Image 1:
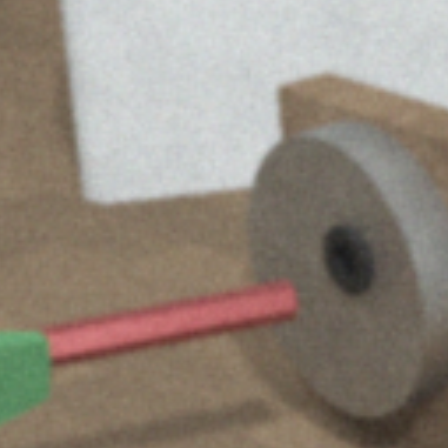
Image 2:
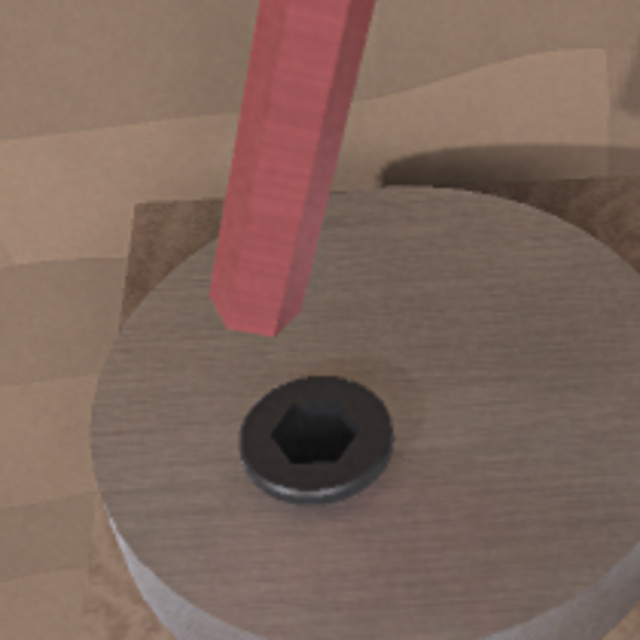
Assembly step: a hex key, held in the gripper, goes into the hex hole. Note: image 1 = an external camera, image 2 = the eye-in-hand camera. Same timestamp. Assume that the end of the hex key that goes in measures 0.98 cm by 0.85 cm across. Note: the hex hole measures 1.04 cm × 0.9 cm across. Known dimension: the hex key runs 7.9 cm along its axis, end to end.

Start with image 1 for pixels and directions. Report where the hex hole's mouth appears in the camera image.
[343, 261]
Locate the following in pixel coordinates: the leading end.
[292, 299]
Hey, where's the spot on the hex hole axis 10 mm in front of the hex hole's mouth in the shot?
[309, 272]
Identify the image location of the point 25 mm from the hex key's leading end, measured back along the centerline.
[190, 319]
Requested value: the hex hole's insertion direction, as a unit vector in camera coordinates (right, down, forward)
[0.88, -0.26, 0.40]
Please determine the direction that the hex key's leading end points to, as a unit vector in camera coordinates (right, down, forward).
[0.97, -0.18, 0.15]
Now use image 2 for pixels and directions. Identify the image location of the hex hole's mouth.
[315, 431]
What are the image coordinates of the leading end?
[254, 307]
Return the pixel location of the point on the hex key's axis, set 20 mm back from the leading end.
[282, 170]
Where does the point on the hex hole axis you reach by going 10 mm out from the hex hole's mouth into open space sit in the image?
[304, 376]
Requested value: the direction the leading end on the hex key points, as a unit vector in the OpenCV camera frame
[-0.27, 0.62, 0.74]
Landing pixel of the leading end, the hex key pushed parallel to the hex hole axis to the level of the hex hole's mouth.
[277, 413]
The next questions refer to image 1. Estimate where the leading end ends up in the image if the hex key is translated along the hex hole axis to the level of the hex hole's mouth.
[356, 278]
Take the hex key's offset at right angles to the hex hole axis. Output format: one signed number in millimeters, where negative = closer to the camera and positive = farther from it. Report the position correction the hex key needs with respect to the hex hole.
2.6
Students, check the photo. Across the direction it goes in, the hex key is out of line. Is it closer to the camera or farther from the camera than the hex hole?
Closer
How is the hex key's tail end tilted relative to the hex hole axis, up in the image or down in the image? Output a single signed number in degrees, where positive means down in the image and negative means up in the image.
-7
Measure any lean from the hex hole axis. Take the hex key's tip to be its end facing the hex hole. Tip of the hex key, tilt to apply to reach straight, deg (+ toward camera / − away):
-15°
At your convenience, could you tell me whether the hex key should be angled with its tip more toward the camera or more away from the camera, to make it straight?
Away
